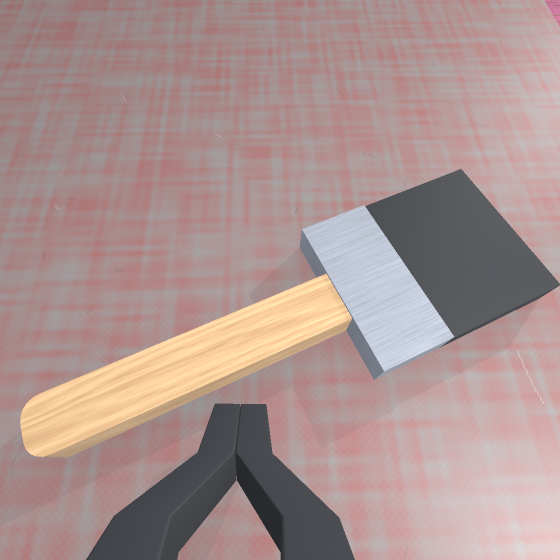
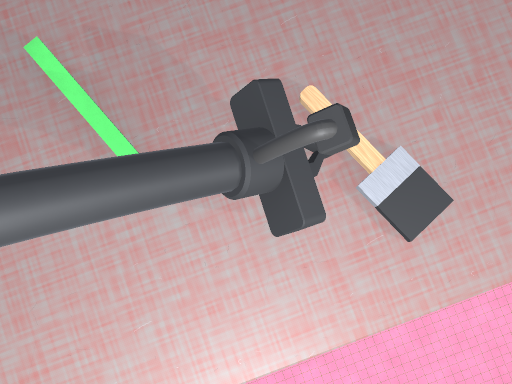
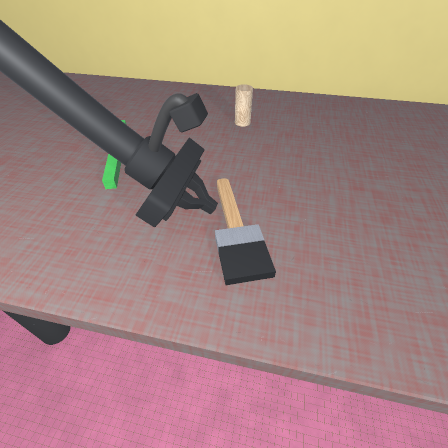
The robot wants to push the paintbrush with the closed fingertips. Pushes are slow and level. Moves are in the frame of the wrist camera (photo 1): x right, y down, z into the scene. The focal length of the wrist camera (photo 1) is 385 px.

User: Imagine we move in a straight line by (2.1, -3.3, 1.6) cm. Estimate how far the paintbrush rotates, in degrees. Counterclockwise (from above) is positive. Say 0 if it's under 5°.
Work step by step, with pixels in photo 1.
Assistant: The push goes from (241, 418) to (306, 306).
In photo 1, it goes mostly up.
The center of mass is at (348, 296).
The push's line passes left of the center of mass.
Pushing up, left of the center of mass, turns it clockwise.
Answer: -14
